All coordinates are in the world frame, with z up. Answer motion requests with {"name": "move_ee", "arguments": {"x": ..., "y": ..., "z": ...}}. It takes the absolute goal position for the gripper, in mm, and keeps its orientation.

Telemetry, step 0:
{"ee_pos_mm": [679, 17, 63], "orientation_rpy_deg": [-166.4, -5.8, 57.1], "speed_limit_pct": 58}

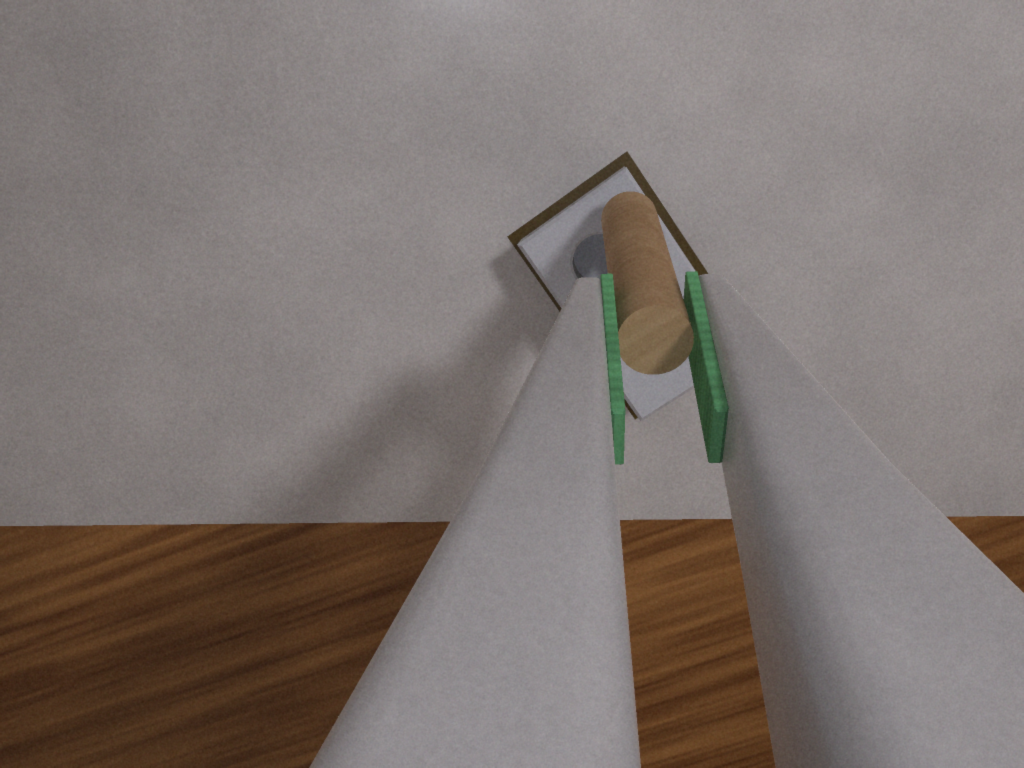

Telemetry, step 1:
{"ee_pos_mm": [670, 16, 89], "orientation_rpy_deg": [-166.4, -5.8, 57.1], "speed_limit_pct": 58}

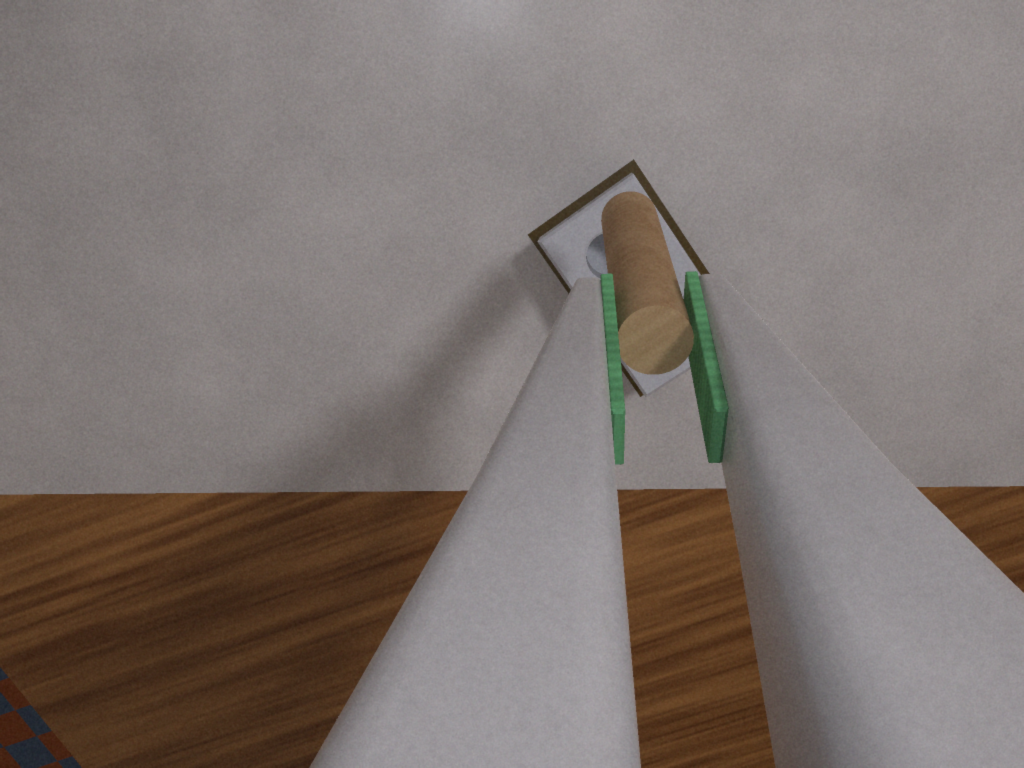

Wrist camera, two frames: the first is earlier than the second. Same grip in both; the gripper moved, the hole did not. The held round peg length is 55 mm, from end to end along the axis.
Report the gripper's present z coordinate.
89
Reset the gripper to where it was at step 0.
{"name": "move_ee", "arguments": {"x": 679, "y": 17, "z": 63}}
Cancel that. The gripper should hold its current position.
{"name": "move_ee", "arguments": {"x": 670, "y": 16, "z": 89}}
